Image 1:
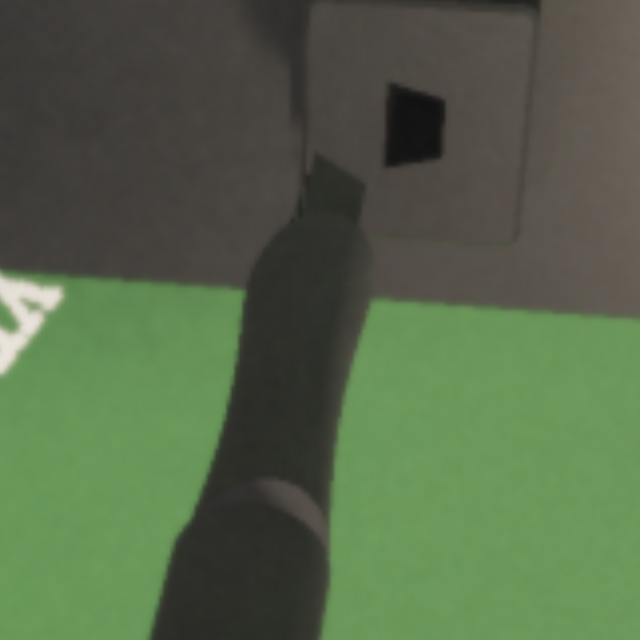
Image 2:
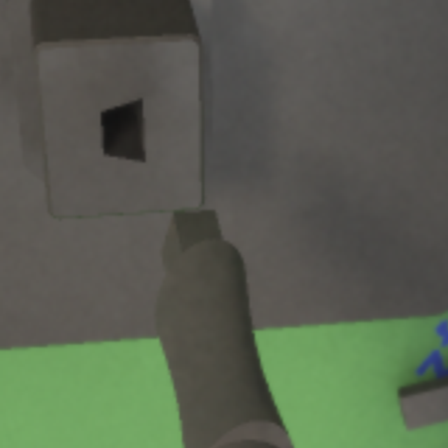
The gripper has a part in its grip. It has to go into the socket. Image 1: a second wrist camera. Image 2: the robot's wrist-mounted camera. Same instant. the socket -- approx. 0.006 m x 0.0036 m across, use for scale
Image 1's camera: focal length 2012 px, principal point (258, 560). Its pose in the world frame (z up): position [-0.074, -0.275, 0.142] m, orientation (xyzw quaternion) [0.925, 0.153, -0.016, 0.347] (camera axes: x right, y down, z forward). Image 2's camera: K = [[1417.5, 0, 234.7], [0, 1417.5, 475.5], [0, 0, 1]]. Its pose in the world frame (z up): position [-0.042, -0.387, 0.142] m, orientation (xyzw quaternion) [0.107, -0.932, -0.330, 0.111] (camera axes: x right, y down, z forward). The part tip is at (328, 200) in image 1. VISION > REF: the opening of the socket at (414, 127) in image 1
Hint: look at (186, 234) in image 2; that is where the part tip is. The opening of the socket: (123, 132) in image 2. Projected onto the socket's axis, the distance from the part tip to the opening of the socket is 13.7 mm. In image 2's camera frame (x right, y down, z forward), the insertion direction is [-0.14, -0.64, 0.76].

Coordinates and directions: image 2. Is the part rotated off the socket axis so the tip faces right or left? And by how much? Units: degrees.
0°
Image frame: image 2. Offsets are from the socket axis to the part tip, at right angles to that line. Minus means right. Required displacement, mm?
3.5 mm
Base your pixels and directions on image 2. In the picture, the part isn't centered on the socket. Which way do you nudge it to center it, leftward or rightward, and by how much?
Leftward, 3.5 mm
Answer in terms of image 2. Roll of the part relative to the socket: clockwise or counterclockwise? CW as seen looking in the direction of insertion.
Clockwise
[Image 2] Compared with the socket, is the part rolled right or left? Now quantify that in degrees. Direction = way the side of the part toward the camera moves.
17° right
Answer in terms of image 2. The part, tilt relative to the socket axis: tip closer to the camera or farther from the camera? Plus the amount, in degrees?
1° farther
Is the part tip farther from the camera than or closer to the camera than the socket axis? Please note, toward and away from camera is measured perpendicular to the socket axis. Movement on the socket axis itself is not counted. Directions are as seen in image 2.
Farther
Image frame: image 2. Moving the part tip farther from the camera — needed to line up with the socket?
No
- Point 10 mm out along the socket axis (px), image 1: (401, 209)
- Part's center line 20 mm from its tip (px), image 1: (283, 410)
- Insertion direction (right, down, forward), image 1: [0.14, -0.64, 0.76]
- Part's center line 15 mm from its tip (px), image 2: (208, 338)
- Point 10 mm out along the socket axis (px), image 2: (132, 188)
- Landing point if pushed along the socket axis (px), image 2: (169, 154)
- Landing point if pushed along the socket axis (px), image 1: (352, 87)
